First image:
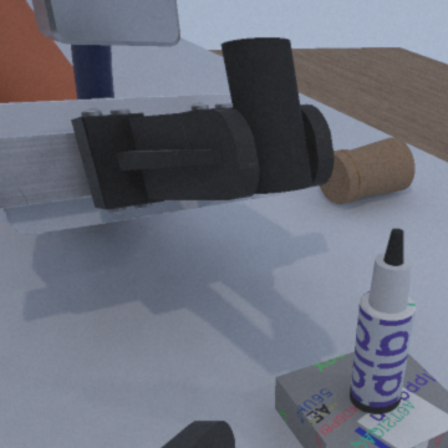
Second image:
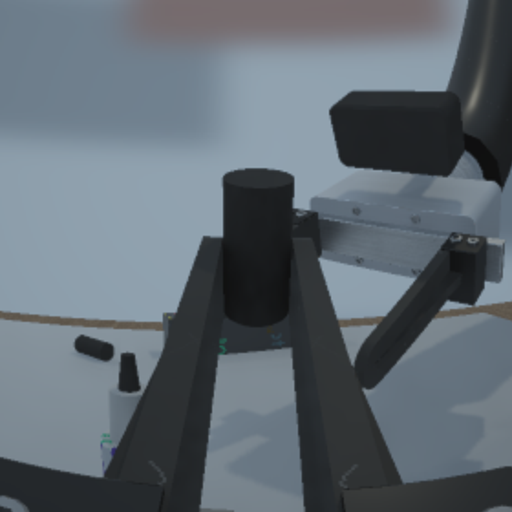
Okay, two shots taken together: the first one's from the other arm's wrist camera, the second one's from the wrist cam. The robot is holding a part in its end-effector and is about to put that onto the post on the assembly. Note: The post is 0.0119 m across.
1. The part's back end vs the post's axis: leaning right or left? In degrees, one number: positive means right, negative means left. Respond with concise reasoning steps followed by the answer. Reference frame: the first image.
Lower end at [281, 189]
30 mm back along its center line: [257, 52]
If it were straight, that would be at [282, 55]
The difference has a component of 30.7 px left
At about 4.84 px/mm, that's 30.7 / 4.84 = 6.3 mm
Its back end leans asin(6.3 / 30) = 12° that way, so its lower end points right
So: -12
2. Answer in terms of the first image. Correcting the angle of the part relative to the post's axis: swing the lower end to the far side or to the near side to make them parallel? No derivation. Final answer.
far side
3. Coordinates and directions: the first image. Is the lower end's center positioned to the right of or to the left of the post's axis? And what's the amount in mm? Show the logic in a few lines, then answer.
Lower end at [281, 189], post at [397, 231]
Gap along the axis ≈ 14.1 mm
Pushed straight on, it lands at [280, 242]
Its miss has a component of 115.7 px left
Scale that way ≈ 3.83 px/mm
Offset = 115.7 / 3.83 = 30.2 mm
So: 30.2 mm left
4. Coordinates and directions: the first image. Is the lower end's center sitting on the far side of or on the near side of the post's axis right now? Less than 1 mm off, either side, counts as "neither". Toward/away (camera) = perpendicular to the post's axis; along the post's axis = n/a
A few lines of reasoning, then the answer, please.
The first image: lower end at [281, 189], post at [397, 231]
The second image: lower end at [256, 310], post at [127, 354]
Let g be the gap along the axis, d the offset away from the first image's camera, and s the offset to the right in the first image
s ≈ -30.2 mm
In the first image it looks 5.7 mm out along the axis: 0.9 g + 0.43 d + 0.05 s = 5.7
In the second image it looks 29.4 mm across the axis (right is positive): -0.77 d - 0.64 s = 29.4
Solving: g = 14.3 mm, d = -13.1 mm
So: near side
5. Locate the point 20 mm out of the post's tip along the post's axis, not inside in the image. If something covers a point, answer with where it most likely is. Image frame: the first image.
[407, 161]
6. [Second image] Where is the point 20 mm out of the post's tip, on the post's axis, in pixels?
[126, 277]
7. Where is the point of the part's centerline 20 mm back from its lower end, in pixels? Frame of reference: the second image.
[257, 230]
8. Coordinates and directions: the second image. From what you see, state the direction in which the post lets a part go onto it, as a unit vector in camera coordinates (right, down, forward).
[0.00, 0.99, -0.15]
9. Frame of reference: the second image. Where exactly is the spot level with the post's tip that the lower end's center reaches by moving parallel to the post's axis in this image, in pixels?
[255, 367]
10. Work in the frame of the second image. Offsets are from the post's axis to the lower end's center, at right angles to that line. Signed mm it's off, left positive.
-31.0 mm
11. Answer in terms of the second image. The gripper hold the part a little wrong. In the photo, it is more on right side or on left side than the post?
Right side
